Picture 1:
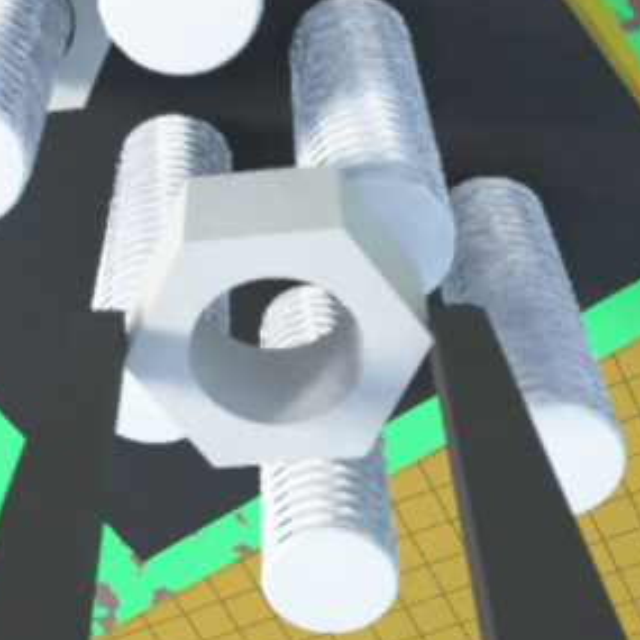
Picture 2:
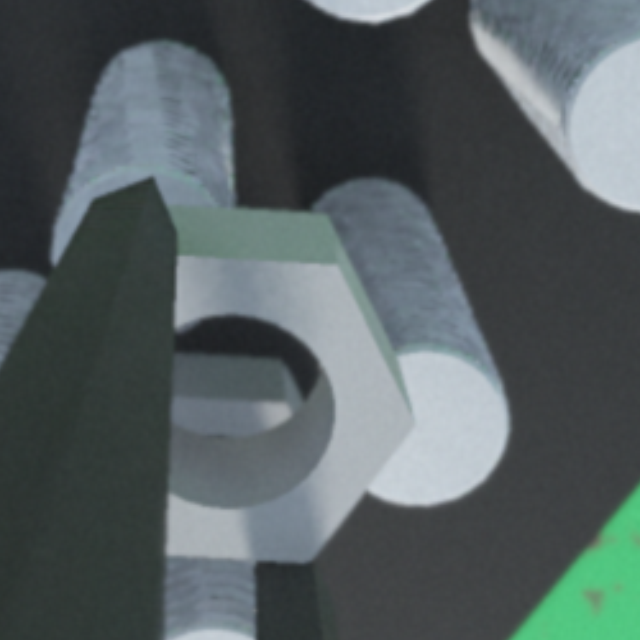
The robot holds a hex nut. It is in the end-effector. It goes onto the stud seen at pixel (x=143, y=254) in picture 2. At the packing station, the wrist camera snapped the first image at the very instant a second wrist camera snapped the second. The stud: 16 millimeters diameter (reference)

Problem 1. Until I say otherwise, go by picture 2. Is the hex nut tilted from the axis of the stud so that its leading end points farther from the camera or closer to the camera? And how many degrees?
0 degrees
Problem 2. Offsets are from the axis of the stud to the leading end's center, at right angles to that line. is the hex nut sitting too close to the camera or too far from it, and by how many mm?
too far from the camera, 8 mm
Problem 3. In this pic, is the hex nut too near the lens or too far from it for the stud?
Too far
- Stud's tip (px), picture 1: (379, 247)
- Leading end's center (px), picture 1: (274, 280)
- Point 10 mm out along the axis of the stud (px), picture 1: (386, 298)
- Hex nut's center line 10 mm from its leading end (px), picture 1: (275, 332)
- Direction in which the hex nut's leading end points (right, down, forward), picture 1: [0.07, -0.44, 0.90]
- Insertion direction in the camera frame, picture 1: [0.07, -0.44, 0.90]
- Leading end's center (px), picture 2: (228, 349)
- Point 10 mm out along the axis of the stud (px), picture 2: (138, 294)
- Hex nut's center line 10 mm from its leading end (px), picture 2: (228, 395)
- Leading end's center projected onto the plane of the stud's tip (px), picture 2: (228, 348)
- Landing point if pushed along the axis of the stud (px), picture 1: (274, 279)
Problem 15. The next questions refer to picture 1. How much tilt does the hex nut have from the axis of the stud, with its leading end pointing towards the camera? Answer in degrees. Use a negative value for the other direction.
0
